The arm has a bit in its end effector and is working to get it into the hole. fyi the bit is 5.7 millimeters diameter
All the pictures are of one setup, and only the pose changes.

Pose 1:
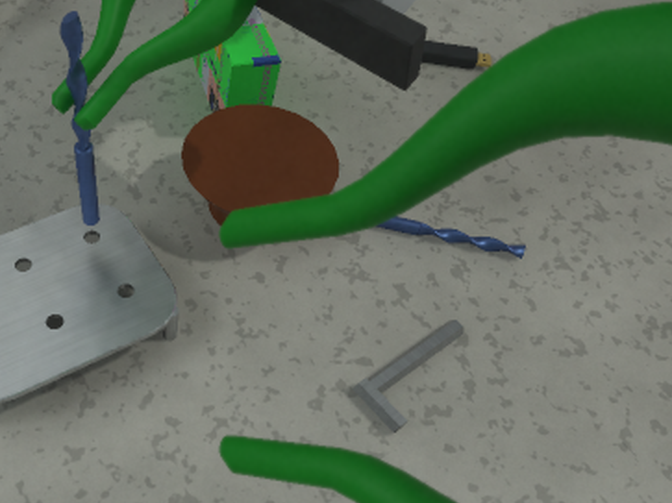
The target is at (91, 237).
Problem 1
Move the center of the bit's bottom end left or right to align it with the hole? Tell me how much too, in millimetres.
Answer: Left, 0.4 mm

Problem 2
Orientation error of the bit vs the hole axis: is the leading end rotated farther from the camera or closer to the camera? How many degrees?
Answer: 0°

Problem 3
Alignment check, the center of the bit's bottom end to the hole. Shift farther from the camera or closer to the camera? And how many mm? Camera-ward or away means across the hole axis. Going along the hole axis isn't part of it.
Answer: Farther, 4.0 mm
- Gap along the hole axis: 13.7 mm

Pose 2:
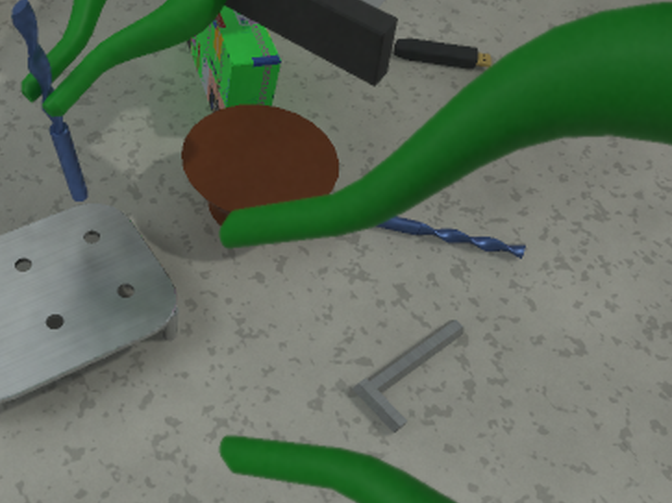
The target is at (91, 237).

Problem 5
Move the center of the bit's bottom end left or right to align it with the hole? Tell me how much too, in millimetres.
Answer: Right, 2.4 mm

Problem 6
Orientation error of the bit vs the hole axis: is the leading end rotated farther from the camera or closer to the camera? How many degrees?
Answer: Farther, 6°

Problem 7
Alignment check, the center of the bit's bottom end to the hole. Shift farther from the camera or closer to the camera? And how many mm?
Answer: Closer, 1.9 mm
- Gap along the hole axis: 19.6 mm

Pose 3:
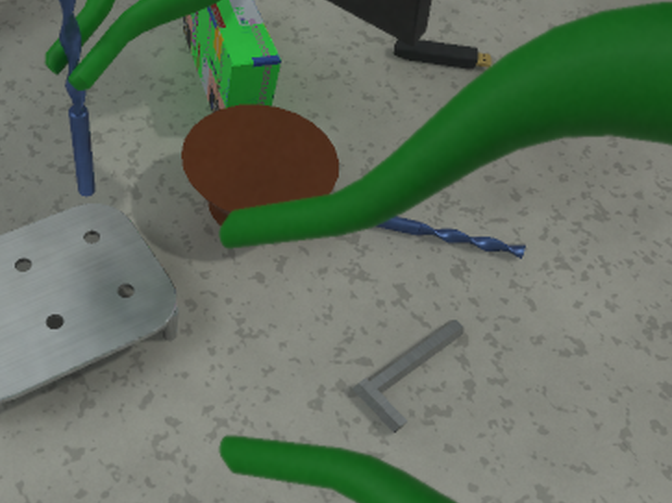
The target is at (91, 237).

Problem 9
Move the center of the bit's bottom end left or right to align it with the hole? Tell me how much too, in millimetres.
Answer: 0.0 mm

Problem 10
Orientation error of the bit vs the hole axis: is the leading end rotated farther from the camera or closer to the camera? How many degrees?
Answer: 0°

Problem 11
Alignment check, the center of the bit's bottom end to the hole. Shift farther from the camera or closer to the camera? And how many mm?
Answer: 0.0 mm
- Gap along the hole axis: 23.5 mm

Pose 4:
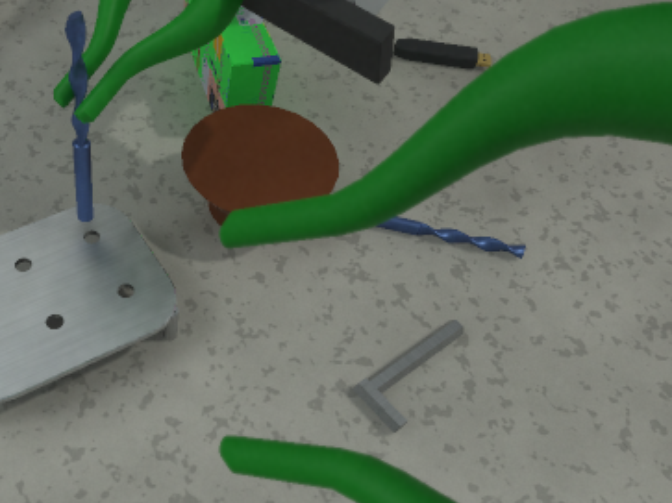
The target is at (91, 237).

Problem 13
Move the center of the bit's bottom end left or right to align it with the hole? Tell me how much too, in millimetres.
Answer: Right, 1.5 mm

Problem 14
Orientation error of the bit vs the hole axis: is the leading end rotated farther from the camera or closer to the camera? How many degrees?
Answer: Closer, 5°

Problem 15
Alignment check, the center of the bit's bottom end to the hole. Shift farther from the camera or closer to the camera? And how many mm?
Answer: Closer, 5.7 mm
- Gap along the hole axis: 4.2 mm

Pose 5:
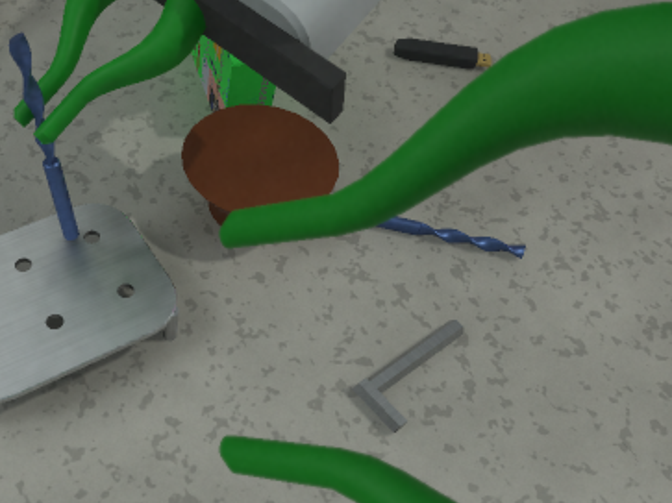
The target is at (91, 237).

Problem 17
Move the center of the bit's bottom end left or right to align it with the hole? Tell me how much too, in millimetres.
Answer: Right, 7.1 mm

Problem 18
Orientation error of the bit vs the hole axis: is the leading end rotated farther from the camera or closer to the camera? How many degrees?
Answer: Closer, 7°

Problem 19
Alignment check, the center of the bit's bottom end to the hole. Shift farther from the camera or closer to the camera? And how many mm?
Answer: Closer, 1.2 mm
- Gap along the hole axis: 0.5 mm

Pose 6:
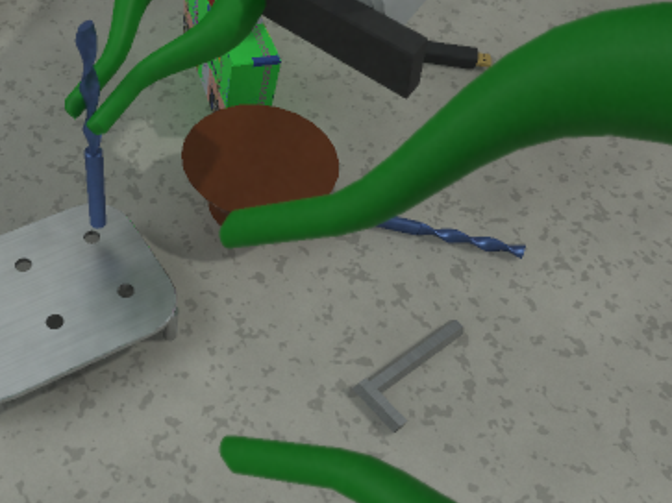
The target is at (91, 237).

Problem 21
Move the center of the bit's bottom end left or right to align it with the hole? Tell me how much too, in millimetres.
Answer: Left, 2.7 mm

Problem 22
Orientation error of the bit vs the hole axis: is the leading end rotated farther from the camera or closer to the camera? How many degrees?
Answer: Closer, 1°

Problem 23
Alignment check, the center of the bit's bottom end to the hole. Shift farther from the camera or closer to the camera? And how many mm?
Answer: Farther, 1.5 mm
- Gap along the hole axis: 8.7 mm

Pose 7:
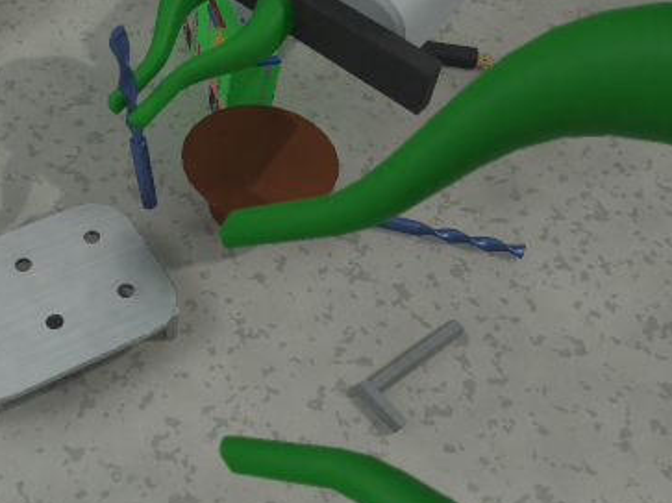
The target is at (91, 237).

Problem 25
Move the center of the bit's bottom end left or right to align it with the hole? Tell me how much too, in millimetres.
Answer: Left, 21.8 mm

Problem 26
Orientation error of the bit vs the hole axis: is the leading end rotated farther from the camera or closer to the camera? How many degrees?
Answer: Farther, 3°

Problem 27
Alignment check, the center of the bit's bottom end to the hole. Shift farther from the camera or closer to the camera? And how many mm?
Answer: Closer, 14.1 mm
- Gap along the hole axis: 0.5 mm

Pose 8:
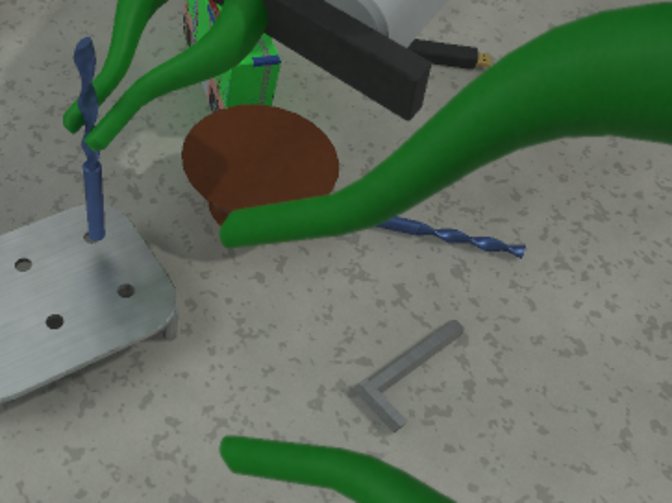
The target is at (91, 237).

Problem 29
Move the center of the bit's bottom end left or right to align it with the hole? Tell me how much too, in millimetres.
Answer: Left, 1.8 mm

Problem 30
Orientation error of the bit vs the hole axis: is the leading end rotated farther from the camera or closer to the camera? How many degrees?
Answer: 0°

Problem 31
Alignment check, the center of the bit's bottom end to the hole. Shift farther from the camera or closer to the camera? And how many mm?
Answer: Farther, 6.4 mm
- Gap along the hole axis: 8.4 mm
